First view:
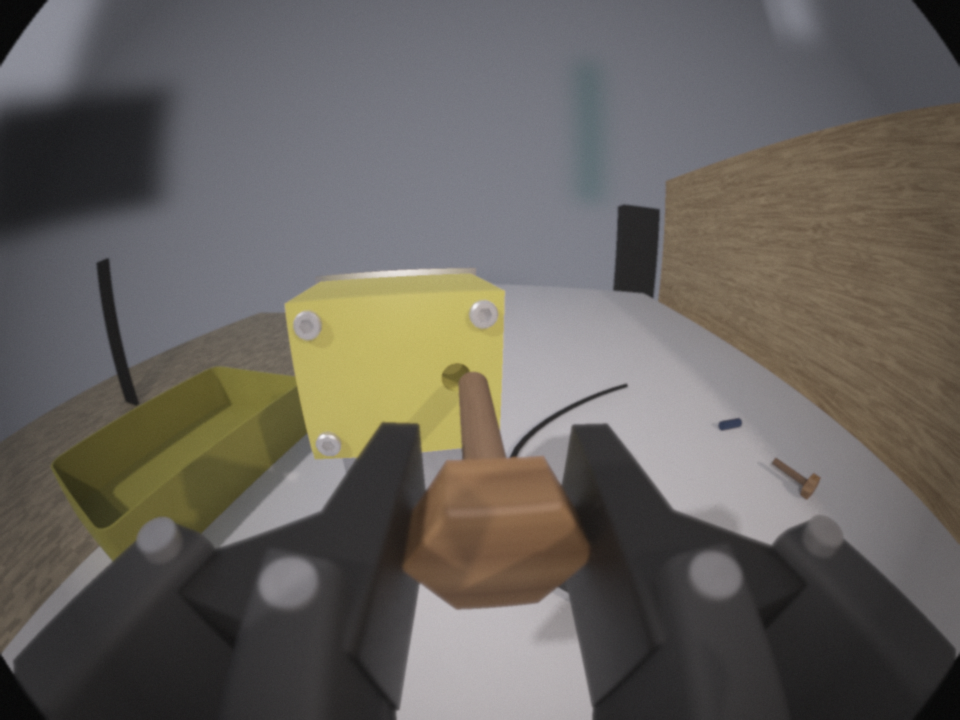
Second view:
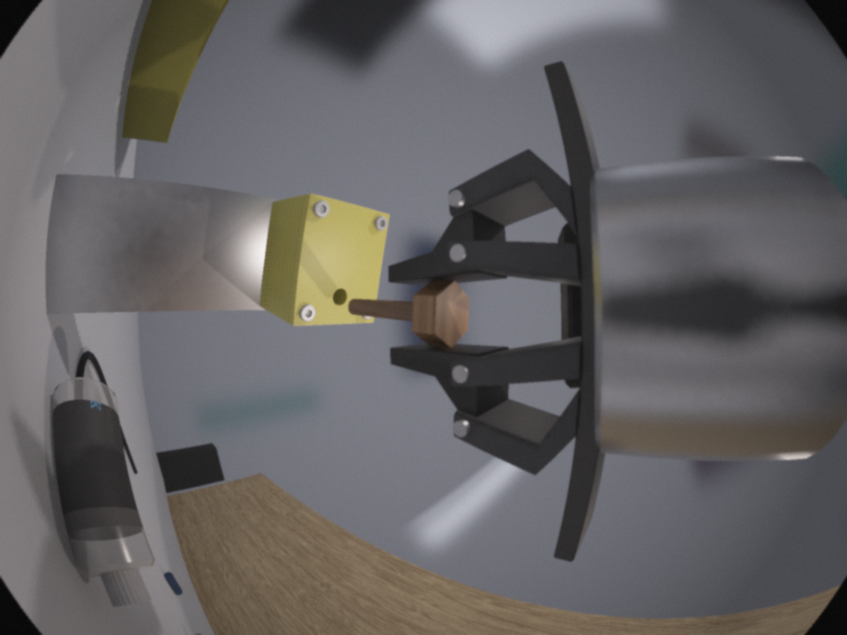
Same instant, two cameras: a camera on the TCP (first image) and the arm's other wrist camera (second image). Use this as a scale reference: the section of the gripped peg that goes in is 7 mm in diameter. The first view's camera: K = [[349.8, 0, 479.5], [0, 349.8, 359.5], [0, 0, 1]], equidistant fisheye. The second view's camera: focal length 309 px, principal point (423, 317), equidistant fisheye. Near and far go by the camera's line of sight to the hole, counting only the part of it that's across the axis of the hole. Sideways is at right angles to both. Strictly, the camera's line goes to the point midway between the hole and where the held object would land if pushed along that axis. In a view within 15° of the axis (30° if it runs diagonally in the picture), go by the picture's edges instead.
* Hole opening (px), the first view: (456, 377)
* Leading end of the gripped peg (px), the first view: (473, 385)
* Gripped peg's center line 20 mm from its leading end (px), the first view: (480, 431)
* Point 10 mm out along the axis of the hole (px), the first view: (463, 394)
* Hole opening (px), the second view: (340, 297)
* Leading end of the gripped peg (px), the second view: (354, 306)
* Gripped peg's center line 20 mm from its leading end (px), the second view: (387, 309)
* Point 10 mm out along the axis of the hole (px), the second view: (353, 301)
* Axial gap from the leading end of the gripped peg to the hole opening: 0.9 cm
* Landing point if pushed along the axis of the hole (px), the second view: (342, 302)
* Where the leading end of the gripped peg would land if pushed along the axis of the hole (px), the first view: (465, 371)

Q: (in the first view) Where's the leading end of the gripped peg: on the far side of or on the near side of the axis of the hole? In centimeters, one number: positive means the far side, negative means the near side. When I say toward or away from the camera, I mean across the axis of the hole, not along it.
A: 0.0

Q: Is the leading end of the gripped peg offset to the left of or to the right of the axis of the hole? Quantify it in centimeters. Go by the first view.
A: 0.3 cm right

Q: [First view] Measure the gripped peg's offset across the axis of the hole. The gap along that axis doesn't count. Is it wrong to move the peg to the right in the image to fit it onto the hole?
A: Yes
